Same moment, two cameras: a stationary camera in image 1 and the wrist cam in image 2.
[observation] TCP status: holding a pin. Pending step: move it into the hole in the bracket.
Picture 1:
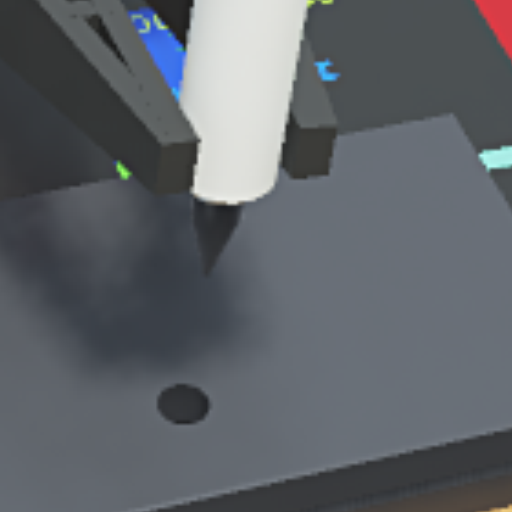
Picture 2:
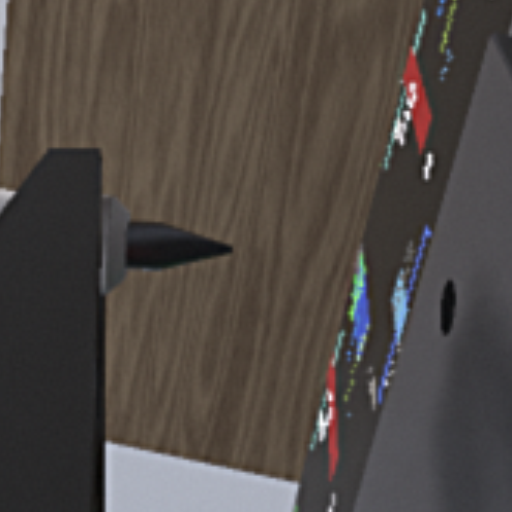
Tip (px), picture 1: x=205, y=274
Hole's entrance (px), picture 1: x=183, y=404
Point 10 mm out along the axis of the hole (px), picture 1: x=187, y=348
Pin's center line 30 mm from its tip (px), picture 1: x=241, y=57
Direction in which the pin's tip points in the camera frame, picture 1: [-0.11, 0.83, 0.54]
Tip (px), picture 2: x=232, y=249
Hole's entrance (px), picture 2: x=447, y=307
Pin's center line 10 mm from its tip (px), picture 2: x=151, y=245
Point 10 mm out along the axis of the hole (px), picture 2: x=362, y=290
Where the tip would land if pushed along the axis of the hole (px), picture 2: x=442, y=290
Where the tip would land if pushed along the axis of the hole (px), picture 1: x=194, y=424

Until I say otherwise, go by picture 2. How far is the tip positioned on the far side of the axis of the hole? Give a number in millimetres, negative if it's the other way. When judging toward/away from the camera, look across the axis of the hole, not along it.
2.8

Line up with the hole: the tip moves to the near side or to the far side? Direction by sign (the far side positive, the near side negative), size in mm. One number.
-2.8

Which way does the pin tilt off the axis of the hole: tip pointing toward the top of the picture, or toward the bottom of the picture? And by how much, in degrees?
Up, 8.2 degrees

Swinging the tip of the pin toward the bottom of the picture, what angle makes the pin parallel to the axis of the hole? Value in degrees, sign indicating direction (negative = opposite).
8.2

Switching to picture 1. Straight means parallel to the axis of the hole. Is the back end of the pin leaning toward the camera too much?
No

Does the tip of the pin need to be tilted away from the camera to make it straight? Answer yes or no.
yes

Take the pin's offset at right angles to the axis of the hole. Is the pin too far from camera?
No

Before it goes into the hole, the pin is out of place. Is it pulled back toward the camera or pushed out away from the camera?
Pulled back
